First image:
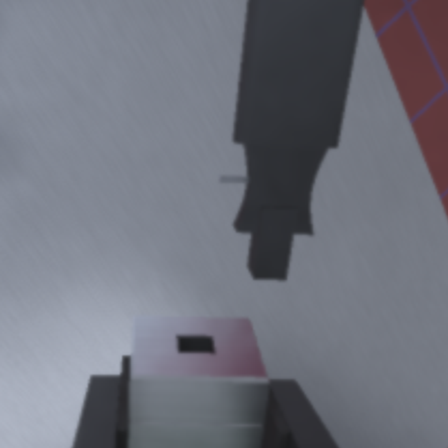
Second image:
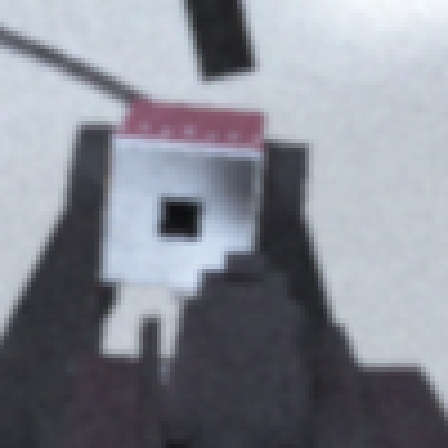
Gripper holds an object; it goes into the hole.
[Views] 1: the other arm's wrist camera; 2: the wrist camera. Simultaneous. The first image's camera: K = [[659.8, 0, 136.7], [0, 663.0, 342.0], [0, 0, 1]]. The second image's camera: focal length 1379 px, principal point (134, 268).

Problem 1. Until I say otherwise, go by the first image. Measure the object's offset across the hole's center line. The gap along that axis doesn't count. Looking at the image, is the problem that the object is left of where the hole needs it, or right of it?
It's right of it.

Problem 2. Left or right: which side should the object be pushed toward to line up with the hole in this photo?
left

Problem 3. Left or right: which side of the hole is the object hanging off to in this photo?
right
